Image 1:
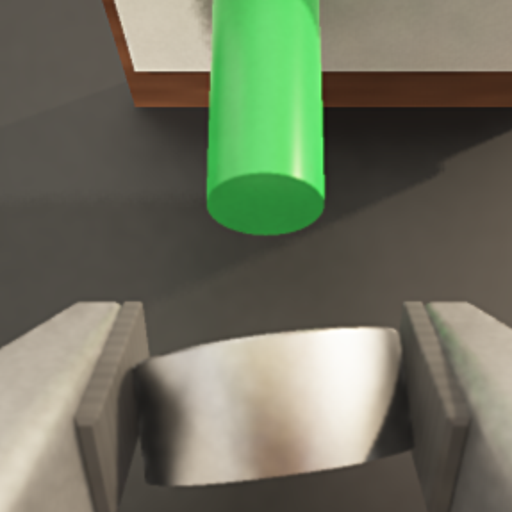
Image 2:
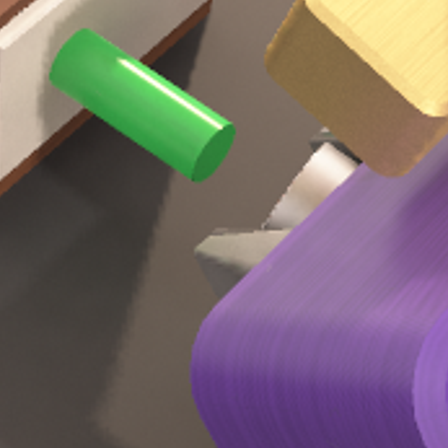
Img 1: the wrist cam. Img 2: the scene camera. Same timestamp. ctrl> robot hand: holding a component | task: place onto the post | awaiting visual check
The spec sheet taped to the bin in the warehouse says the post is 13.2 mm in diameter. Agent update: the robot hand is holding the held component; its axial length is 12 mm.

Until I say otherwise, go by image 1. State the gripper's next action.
Swing the component's back end 8° left and 12° to the near side, pivoting on its leading end. Shift the component 0.7 mm to the near side. Then slide it straight on.
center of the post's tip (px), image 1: (265, 206)
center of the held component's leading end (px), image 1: (265, 351)
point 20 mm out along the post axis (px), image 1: (264, 377)
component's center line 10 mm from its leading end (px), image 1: (278, 444)
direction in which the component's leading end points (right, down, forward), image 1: [-0.13, -0.99, 0.05]
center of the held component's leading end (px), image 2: (283, 203)
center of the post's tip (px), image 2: (213, 153)
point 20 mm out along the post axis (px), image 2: (296, 209)
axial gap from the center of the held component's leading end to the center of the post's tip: 16.9 mm
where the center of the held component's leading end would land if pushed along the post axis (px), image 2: (213, 155)
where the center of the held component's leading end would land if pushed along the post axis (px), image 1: (265, 209)
